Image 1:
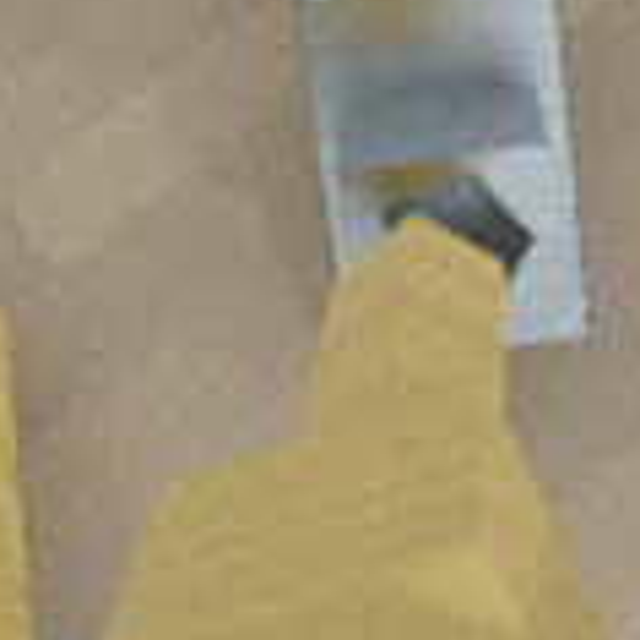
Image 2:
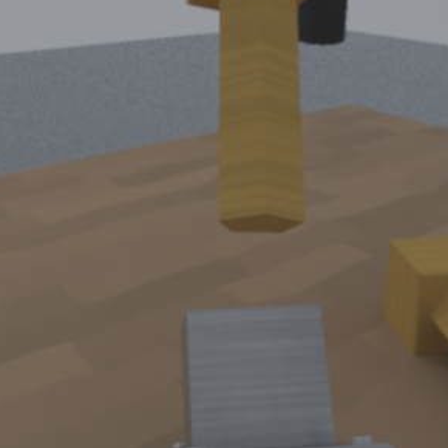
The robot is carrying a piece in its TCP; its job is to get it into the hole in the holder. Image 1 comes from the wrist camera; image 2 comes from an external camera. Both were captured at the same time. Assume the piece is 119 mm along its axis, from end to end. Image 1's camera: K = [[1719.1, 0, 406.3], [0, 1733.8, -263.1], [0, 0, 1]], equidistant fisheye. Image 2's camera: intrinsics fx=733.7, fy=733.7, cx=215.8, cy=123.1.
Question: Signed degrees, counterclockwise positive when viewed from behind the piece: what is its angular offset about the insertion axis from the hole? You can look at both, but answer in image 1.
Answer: +16
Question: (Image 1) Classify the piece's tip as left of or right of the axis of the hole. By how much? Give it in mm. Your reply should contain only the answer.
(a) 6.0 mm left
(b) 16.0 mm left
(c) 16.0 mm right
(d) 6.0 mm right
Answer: a
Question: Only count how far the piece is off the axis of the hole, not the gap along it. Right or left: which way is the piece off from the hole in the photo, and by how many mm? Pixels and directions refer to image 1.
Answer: Left, 6.0 mm
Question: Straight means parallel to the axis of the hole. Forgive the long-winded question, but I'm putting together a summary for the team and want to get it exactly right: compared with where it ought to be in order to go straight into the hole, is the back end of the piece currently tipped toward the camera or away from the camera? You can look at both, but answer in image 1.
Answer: Toward
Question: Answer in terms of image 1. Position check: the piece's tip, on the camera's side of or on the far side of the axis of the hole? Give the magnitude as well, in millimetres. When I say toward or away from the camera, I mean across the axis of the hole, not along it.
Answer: 4.7 mm to the camera's side
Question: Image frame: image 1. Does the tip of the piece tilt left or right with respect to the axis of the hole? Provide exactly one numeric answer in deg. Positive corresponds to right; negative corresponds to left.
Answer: 4
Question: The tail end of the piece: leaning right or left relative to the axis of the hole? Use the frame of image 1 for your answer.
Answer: left
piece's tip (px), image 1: (422, 293)
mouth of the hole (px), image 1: (455, 253)
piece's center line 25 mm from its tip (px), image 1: (414, 359)
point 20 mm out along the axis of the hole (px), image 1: (460, 300)
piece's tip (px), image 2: (260, 224)
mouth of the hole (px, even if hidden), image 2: (245, 317)
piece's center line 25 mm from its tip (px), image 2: (258, 147)
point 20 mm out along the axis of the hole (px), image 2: (240, 250)
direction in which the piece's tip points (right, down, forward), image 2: [-0.01, 0.93, -0.36]
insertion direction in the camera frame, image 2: [0.06, 0.92, -0.38]
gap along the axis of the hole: 26.7 mm
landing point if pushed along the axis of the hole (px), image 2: (267, 313)
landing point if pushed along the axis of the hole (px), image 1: (418, 231)
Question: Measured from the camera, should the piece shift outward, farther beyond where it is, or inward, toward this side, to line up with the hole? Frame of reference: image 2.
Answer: Outward
